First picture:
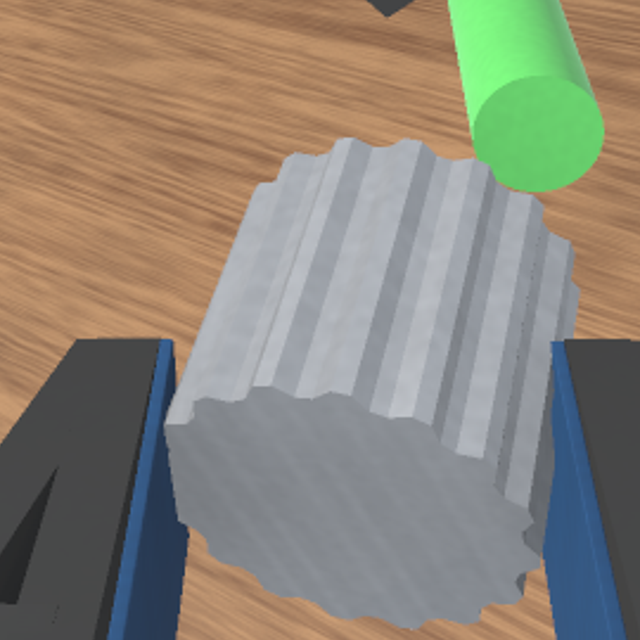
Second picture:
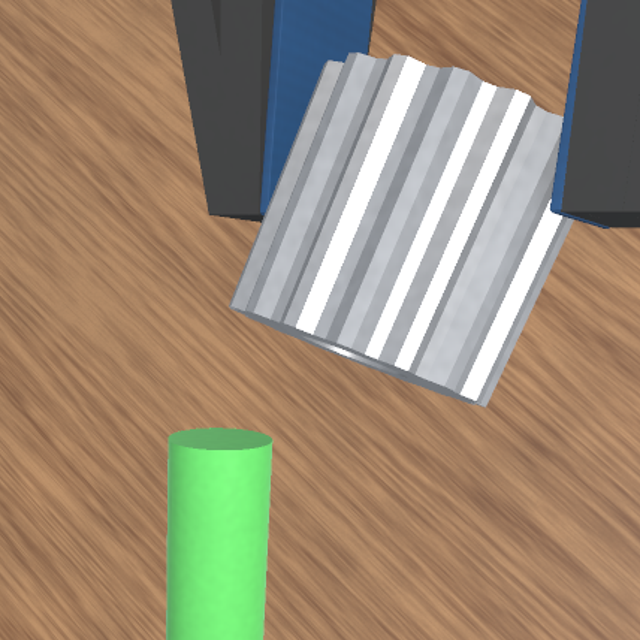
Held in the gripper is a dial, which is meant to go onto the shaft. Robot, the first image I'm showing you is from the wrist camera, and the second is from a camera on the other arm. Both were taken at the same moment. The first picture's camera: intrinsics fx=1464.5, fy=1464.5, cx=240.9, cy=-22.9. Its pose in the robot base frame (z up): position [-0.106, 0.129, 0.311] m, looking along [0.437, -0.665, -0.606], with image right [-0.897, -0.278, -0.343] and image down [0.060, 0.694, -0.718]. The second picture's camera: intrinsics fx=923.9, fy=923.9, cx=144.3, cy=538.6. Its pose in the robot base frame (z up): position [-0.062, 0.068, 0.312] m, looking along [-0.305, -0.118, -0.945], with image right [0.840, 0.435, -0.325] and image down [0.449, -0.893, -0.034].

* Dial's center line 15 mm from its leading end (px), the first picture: [351, 474]
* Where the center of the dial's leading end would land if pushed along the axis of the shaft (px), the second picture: [347, 441]
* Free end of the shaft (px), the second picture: [220, 438]
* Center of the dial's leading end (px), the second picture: [353, 356]

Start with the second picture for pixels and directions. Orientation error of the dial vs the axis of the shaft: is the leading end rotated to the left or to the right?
Left

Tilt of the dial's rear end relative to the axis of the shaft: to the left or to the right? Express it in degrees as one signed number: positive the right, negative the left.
20
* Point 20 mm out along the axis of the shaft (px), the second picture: [227, 161]
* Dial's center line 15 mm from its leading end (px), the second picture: [440, 156]
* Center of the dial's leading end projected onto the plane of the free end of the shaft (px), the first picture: [403, 207]
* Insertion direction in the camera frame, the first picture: [0.07, -0.35, 0.93]
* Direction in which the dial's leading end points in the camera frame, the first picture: [0.28, -0.60, 0.75]
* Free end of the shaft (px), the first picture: [537, 134]
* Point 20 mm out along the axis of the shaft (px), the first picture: [587, 317]
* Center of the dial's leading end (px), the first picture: [407, 261]

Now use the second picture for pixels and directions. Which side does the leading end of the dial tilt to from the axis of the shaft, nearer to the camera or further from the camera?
Nearer

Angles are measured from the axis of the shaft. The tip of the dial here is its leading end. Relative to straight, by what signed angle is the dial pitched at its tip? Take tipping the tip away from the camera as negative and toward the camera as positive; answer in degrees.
+8°

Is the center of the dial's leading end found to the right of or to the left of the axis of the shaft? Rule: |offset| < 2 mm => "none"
Right

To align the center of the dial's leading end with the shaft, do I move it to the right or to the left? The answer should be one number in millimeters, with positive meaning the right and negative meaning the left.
-9.8

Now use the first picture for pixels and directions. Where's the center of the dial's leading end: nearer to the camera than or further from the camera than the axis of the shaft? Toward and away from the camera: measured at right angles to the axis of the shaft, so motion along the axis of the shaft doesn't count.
Further

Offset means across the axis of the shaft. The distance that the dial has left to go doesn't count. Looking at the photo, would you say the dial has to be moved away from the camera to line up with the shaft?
No

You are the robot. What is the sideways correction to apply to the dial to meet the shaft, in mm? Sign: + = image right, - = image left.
+9.0 mm
